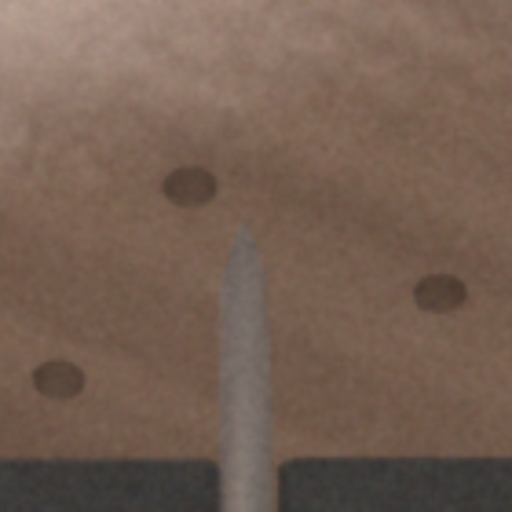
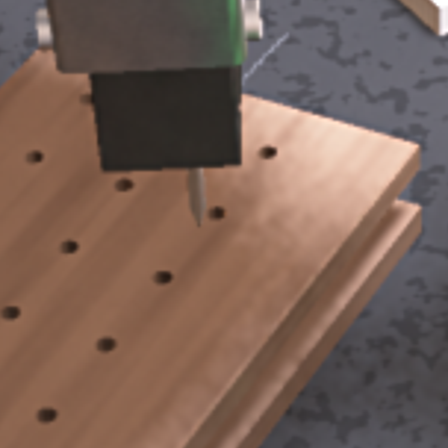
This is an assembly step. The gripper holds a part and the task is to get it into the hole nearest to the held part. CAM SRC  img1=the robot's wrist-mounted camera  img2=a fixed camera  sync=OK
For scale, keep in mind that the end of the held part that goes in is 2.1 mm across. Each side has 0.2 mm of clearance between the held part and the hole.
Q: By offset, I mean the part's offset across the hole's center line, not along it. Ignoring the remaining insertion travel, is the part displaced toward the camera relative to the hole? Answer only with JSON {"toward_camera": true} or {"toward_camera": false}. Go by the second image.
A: {"toward_camera": true}
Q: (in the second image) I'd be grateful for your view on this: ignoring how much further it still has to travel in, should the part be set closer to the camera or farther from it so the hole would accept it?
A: farther
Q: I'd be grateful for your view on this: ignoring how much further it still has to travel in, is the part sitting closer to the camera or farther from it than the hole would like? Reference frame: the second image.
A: closer
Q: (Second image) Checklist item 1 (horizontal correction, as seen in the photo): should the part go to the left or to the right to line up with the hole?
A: Right
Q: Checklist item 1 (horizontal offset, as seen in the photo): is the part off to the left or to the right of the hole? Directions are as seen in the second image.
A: Left
